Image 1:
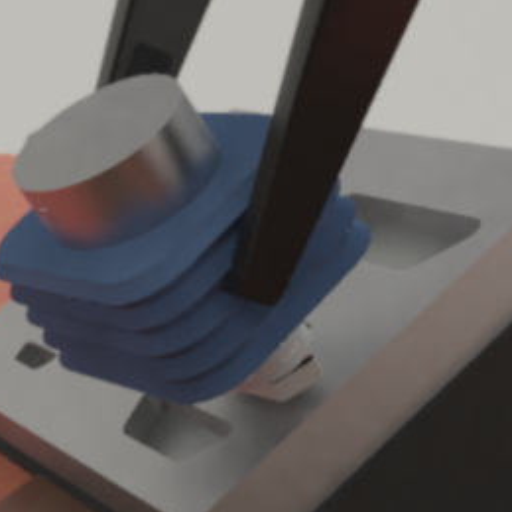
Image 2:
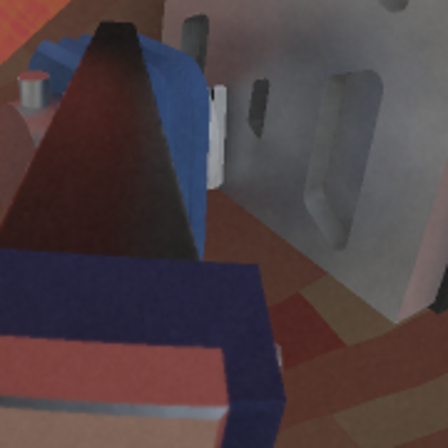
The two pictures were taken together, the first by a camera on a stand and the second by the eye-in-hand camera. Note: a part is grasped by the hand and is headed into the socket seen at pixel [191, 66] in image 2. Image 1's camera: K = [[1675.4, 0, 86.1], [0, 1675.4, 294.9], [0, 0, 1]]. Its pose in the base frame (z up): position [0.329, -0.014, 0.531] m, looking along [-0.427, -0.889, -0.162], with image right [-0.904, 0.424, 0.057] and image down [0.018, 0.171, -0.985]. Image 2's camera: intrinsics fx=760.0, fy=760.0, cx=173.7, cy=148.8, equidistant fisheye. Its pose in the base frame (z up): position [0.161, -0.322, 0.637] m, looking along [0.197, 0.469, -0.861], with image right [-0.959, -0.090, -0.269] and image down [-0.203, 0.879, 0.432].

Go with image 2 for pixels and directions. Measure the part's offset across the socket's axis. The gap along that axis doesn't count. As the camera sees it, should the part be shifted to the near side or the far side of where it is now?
the far side
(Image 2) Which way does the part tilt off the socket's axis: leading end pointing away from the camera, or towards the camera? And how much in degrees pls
towards, 1.0°
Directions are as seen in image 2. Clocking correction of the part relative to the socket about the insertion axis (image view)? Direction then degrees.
CW 6.0 deg
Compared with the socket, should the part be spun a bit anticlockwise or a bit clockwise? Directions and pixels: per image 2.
clockwise
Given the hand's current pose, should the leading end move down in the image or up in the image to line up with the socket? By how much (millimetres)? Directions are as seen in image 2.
up, 17.1 mm
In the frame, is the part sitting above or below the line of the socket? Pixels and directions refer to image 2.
Below
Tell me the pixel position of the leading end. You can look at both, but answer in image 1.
(262, 378)
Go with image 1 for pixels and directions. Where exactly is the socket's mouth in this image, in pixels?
(170, 426)
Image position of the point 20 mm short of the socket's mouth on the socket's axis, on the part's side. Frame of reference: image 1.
(107, 337)
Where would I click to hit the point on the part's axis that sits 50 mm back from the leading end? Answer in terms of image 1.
(98, 138)
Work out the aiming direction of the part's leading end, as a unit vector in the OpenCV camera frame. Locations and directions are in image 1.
[0.53, 0.74, 0.41]
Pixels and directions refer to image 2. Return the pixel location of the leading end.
(215, 132)
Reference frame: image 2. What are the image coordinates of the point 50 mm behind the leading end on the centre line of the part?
(24, 180)
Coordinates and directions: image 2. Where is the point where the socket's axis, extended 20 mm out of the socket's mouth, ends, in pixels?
(122, 78)
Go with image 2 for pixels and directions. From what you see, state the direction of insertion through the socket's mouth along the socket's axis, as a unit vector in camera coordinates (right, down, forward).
[0.82, -0.20, 0.54]
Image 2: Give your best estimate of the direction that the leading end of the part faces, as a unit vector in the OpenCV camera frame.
[0.83, -0.21, 0.52]
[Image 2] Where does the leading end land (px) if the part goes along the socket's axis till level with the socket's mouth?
(221, 131)
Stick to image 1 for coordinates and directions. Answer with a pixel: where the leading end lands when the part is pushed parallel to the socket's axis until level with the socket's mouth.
(267, 385)
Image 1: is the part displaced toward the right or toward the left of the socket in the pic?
toward the right
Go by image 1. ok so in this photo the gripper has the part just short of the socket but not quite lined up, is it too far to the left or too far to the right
too far to the right
